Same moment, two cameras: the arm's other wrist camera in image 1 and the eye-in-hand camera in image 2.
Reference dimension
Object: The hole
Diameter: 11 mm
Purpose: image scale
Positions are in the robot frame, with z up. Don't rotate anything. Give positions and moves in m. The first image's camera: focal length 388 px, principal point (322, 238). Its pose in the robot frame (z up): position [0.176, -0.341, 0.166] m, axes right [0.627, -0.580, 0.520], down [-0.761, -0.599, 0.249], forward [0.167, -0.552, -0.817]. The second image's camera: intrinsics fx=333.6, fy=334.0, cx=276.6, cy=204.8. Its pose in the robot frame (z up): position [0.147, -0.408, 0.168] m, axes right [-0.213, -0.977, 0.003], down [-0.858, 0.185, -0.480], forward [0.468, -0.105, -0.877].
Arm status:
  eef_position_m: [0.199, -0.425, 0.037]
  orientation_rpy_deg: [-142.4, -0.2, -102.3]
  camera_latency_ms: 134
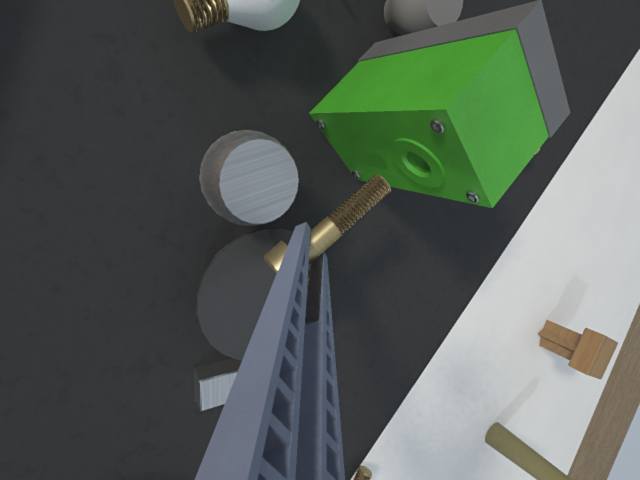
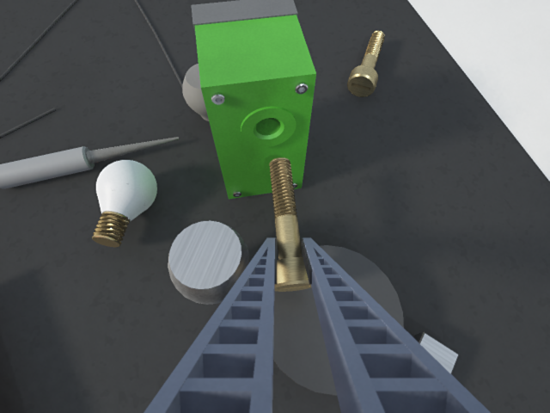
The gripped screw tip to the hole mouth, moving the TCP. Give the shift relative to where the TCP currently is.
[0.009, 0.003, 0.013]
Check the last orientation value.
[-142.4, -0.2, -102.3]
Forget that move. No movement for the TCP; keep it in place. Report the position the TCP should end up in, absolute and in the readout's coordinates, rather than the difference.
[0.199, -0.425, 0.037]
